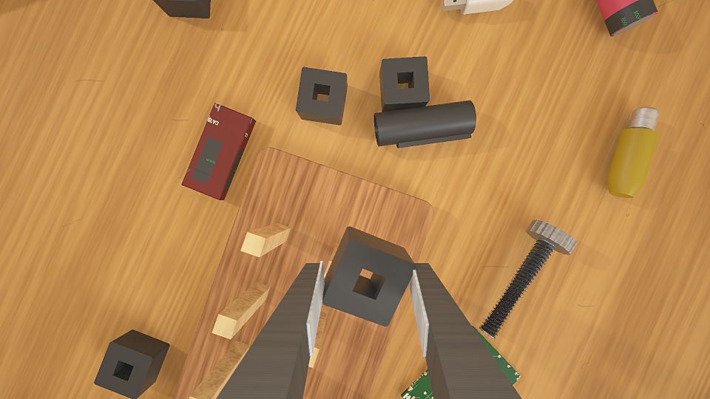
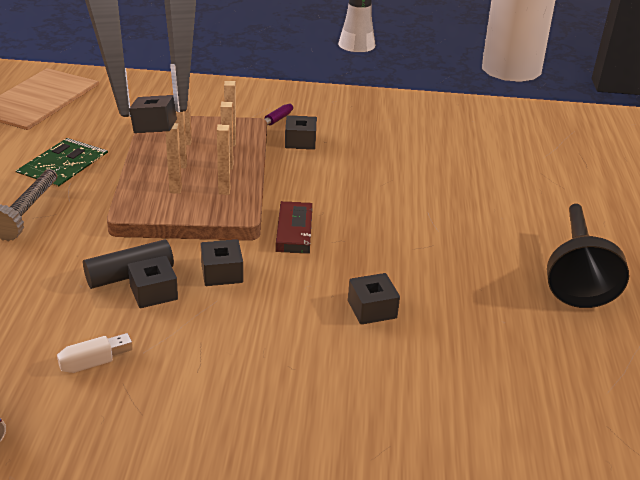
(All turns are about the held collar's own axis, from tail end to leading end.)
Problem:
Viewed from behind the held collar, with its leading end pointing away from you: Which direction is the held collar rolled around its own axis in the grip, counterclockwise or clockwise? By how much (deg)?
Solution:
24° clockwise
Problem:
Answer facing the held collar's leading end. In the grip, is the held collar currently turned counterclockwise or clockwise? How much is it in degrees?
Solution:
24° counterclockwise
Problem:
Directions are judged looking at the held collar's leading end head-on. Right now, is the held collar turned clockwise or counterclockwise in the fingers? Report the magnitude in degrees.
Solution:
24° counterclockwise
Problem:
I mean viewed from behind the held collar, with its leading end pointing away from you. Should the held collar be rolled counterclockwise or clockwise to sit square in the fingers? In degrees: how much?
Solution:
24° counterclockwise
